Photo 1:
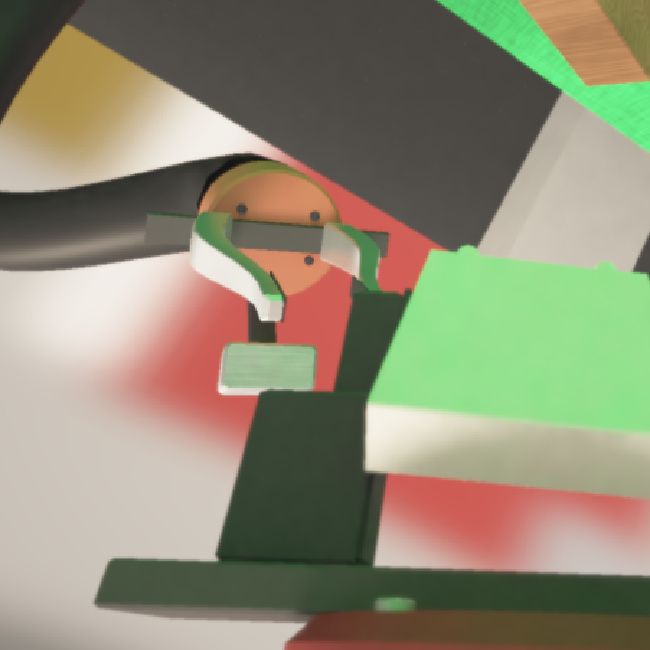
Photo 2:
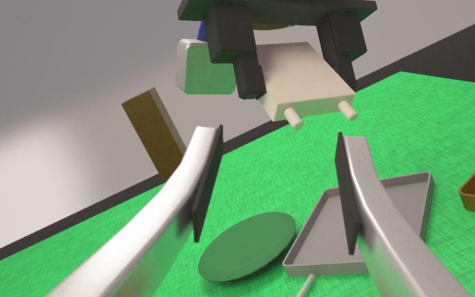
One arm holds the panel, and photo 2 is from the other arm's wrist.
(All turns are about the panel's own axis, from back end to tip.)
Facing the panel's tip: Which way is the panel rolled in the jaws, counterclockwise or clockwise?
counterclockwise
